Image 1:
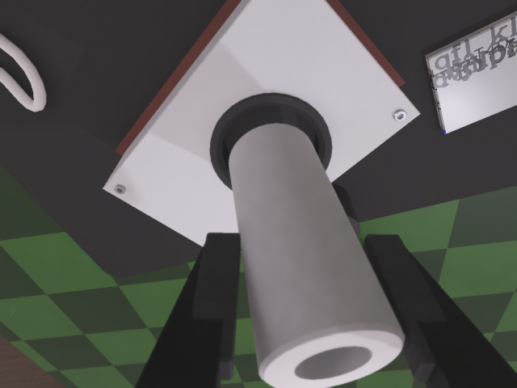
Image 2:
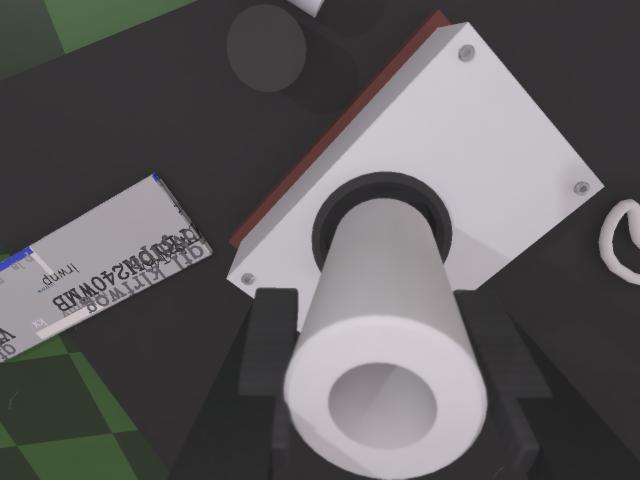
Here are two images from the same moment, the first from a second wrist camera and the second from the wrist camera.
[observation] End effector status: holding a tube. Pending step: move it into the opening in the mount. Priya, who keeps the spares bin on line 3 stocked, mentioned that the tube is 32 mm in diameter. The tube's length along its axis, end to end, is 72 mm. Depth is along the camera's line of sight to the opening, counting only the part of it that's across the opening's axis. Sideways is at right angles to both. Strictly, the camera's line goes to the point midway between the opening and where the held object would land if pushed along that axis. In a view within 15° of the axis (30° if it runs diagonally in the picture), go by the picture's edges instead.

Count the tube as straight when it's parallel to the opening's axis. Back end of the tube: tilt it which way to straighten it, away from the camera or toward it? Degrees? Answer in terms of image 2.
Away from the camera, 8°
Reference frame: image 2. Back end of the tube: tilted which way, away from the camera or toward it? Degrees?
Toward the camera, 8°
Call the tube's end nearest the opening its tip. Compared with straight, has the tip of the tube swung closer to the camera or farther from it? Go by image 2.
farther
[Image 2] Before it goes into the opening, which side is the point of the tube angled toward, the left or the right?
It's angled toward the right.
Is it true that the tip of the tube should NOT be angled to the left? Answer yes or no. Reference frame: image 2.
no
